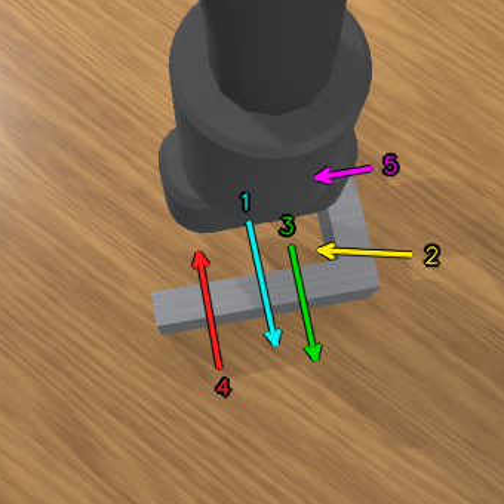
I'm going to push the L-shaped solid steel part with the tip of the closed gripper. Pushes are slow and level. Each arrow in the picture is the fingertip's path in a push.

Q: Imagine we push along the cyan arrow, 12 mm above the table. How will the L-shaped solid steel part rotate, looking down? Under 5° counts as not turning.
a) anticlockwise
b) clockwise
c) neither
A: a
